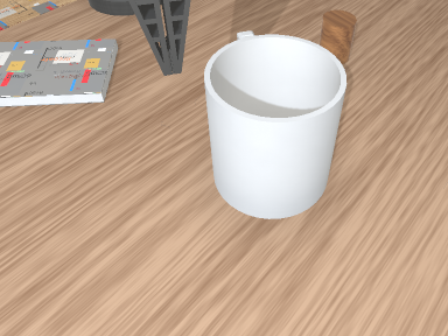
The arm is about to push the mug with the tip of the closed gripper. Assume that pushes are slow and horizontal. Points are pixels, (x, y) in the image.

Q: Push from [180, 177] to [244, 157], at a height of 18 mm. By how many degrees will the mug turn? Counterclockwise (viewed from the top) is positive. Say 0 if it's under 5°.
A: 0

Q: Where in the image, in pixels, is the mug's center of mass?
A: [270, 128]

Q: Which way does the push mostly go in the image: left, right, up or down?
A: right
